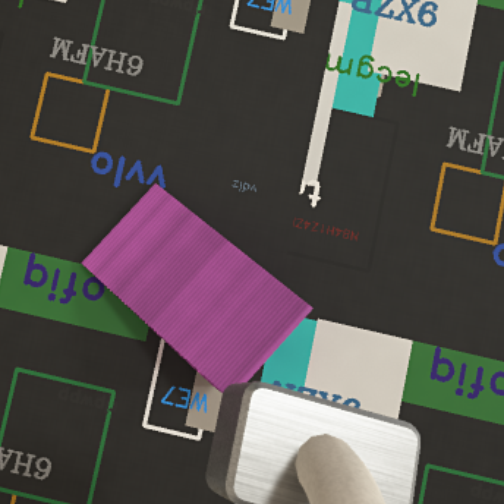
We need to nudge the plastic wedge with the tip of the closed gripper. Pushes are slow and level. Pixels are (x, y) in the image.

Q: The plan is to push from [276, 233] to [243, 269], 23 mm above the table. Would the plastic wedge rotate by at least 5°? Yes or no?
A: No
